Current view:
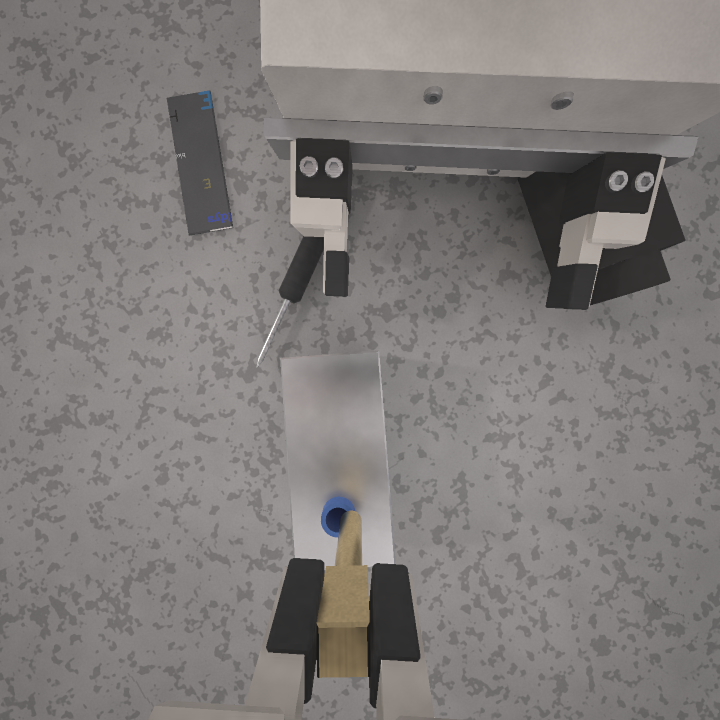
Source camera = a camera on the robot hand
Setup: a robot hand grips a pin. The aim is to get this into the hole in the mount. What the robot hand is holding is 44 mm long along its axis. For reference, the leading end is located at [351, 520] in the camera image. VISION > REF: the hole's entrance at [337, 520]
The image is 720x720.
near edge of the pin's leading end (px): [352, 512]
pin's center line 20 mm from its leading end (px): [348, 560]
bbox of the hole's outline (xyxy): [325, 507, 350, 532]
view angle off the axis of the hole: 27.6 degrees
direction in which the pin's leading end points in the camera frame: [0.00, 0.03, 1.00]
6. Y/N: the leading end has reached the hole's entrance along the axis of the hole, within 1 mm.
yes
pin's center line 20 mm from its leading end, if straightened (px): [348, 560]
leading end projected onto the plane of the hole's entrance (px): [351, 519]
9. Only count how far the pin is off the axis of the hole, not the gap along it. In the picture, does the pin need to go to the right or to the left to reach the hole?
It needs to go to the left.
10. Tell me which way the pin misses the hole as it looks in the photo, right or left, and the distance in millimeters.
Right, 4 millimeters
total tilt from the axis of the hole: 0.0 degrees
